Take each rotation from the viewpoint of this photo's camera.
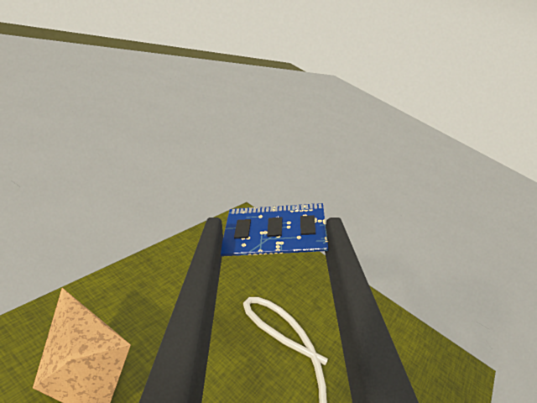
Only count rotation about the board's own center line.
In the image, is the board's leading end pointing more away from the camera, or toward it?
away
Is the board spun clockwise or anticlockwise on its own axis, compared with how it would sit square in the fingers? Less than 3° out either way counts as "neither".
anticlockwise
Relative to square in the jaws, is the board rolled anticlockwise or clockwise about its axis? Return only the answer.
anticlockwise
